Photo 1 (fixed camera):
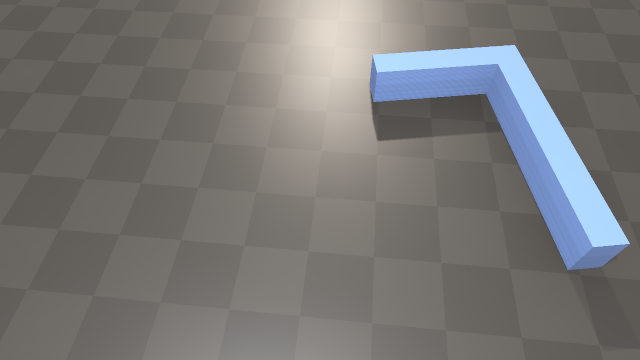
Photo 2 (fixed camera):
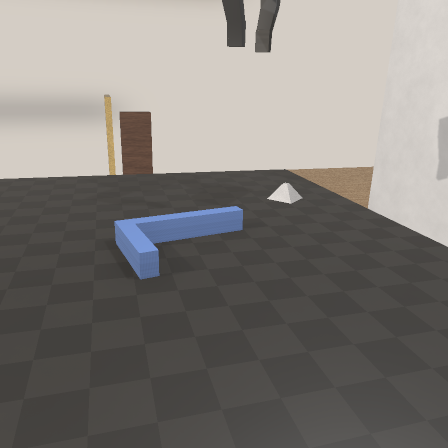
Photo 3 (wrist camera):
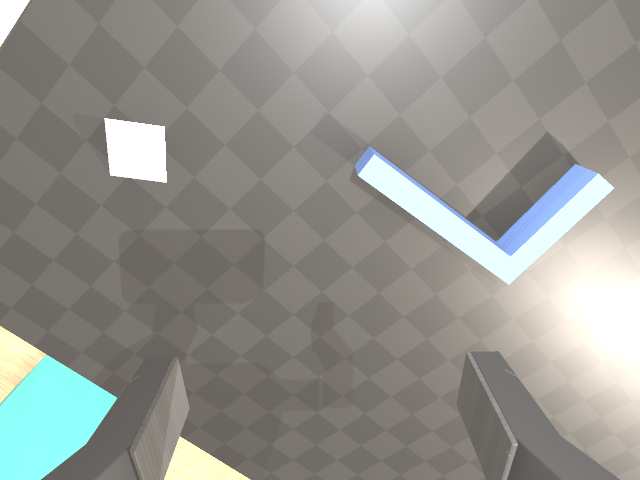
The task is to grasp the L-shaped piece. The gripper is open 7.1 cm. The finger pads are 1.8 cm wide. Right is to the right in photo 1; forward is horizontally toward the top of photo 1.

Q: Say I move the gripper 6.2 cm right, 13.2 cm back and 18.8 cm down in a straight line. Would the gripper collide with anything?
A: No
